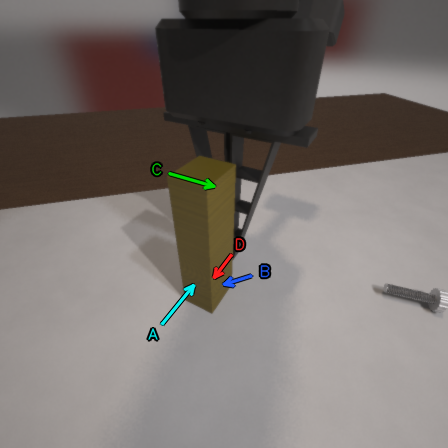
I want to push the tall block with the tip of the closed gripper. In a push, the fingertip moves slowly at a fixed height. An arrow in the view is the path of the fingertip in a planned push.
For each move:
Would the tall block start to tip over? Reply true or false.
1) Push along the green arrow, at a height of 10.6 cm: true
